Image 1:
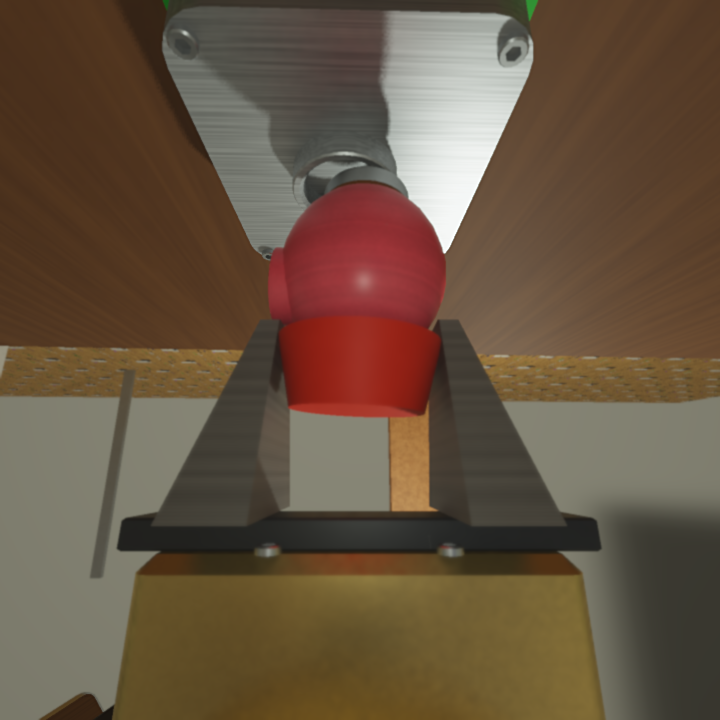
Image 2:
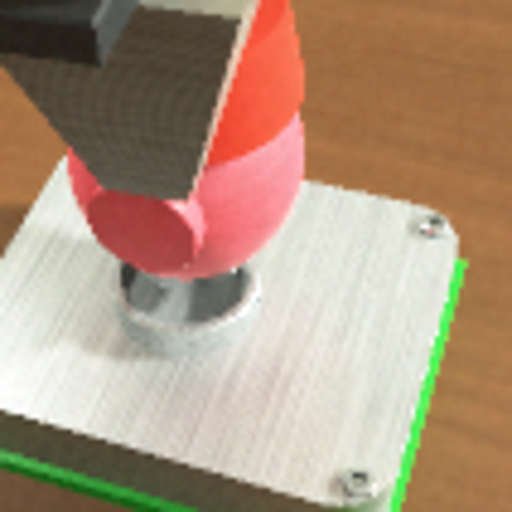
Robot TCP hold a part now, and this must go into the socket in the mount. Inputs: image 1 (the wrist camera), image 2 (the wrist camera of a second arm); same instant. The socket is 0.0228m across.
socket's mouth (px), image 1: [345, 194]
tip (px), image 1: [366, 195]
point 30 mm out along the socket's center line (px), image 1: [344, 296]
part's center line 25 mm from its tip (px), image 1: [362, 281]
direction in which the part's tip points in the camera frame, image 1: [0.04, -0.97, 0.23]
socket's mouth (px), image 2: [185, 274]
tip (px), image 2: [187, 246]
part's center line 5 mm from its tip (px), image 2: [187, 229]
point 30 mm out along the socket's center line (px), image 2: [179, 155]
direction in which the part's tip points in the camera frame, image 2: [0.05, 0.58, 0.81]
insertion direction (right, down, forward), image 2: [0.06, 0.62, 0.78]
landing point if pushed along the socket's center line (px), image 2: [187, 251]
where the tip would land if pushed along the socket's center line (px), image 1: [366, 191]
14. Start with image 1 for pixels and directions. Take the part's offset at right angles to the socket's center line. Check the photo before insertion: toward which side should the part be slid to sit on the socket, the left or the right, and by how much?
The left, 5.8 mm
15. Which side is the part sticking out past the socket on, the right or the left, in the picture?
right
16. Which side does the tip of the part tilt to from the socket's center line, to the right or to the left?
right
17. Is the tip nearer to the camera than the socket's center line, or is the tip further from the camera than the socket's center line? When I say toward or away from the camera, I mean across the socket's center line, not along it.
nearer
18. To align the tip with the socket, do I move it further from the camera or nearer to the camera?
further
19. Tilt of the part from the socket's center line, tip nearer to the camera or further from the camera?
nearer
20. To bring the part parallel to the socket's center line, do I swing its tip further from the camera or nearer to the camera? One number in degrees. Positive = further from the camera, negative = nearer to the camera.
2
